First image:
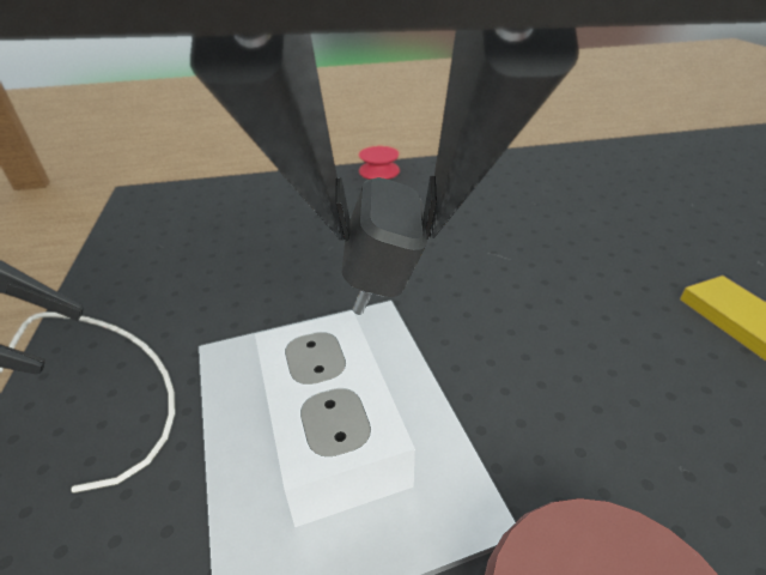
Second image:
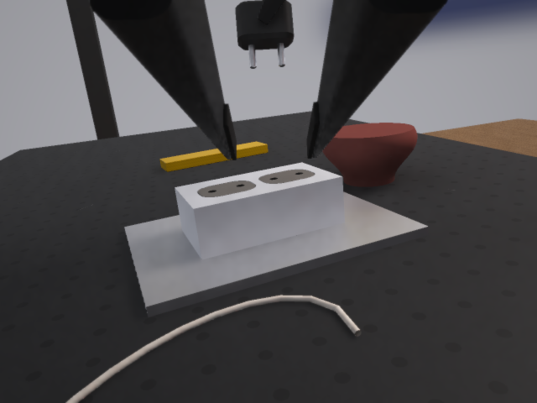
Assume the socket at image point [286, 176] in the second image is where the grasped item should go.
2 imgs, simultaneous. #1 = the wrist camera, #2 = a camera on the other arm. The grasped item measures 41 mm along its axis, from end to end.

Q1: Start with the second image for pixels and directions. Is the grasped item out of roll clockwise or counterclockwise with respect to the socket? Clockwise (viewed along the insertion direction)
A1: Clockwise
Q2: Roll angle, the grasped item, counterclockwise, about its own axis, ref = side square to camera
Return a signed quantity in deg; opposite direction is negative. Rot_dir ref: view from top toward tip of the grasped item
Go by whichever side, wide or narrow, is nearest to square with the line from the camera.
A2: 3
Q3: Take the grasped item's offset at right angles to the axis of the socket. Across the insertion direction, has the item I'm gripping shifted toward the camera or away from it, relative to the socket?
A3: It has shifted away from the camera.
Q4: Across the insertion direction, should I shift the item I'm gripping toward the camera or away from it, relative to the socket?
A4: I should shift it toward the camera.
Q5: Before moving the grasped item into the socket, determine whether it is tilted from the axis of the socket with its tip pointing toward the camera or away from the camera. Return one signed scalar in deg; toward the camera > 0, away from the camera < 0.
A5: 21
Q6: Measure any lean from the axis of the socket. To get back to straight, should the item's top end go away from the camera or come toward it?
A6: Toward
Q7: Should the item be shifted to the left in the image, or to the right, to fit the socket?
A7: It should be shifted to the right.
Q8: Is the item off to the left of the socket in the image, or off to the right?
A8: It's off to the left.
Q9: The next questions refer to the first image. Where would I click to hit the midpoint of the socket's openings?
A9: (335, 420)
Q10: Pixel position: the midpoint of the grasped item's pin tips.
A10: (358, 294)
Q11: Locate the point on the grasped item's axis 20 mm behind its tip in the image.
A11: (375, 254)
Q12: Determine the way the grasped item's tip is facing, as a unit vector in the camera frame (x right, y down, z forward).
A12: [-0.33, 0.71, 0.62]
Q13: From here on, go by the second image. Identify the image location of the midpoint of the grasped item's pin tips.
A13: (267, 67)
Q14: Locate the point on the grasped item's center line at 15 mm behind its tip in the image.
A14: (266, 44)
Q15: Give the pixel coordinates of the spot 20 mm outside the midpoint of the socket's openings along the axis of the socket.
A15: (283, 146)
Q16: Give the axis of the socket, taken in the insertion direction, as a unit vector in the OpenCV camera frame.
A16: [0.10, 0.95, 0.30]
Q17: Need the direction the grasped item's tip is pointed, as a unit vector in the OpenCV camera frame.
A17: [0.08, 1.00, -0.06]
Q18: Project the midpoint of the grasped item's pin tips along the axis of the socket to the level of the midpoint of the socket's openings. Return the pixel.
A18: (278, 172)
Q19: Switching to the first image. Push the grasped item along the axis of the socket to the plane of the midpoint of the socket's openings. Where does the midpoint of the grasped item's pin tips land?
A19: (366, 411)
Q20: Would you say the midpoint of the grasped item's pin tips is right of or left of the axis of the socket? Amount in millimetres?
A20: 15.0 mm right
